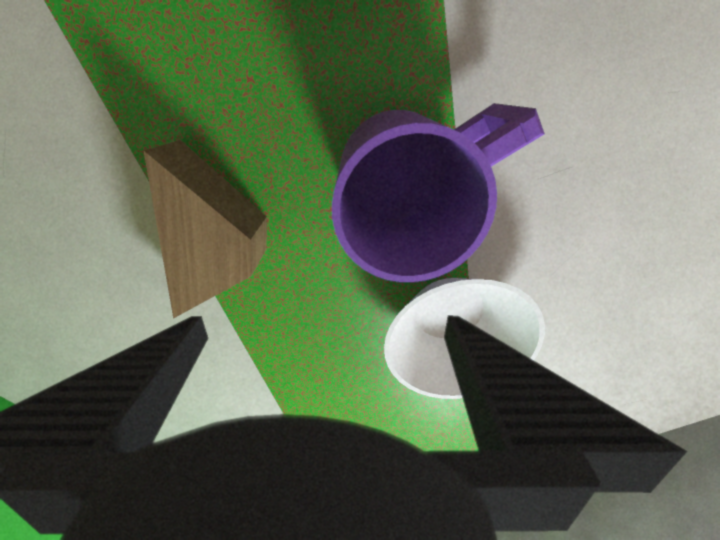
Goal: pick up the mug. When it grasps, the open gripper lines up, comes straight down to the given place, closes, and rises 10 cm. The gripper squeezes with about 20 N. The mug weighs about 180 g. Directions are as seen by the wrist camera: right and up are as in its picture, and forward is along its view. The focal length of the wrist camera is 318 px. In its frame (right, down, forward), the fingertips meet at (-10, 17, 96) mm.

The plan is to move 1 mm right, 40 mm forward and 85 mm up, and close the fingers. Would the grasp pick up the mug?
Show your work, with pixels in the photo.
Open fingertips: (253, 112) and (423, 112)
Their height above the table: 63 mm
Way in: a finger hits the mug at (431, 125).
Answer: No

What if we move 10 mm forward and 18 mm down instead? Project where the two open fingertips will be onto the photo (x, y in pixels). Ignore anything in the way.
(219, 376) and (437, 375)

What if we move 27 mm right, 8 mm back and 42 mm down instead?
(286, 482) and (547, 480)
